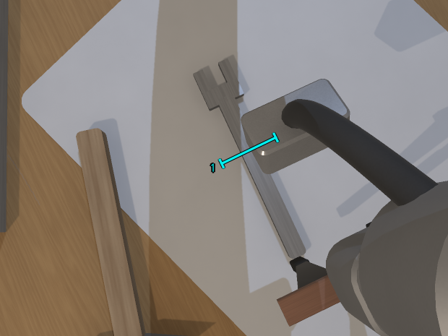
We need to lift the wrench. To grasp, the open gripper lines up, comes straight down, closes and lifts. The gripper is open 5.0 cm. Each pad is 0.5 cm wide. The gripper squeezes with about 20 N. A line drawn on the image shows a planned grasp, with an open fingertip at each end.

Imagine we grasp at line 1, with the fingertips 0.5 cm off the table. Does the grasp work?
Yes
